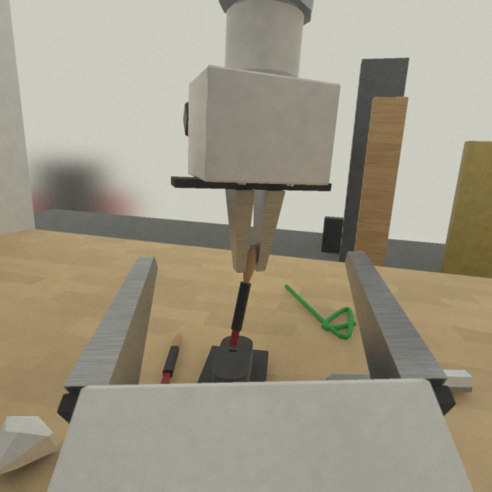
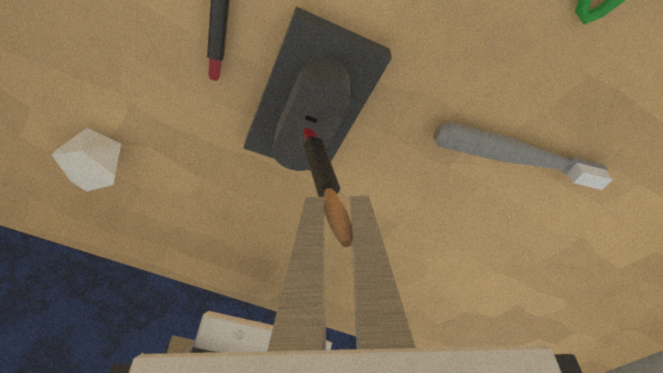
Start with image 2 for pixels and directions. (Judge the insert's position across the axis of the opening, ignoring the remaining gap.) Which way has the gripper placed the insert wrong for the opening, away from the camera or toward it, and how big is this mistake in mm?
Away from the camera, 2.5 mm.
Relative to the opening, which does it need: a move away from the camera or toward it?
toward
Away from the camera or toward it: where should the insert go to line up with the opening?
Toward it
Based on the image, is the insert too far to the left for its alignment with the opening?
Yes
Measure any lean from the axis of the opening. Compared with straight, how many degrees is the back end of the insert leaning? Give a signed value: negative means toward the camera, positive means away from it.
-8°
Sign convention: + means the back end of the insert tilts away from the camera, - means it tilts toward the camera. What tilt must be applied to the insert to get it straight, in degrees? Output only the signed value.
+8
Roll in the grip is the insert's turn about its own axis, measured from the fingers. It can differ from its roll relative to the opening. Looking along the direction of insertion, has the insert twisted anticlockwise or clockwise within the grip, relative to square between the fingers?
clockwise
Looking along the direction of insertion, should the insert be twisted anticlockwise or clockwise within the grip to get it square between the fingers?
anticlockwise
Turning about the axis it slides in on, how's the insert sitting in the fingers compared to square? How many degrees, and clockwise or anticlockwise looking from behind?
30 degrees clockwise
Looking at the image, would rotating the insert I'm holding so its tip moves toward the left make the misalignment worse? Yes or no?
Yes
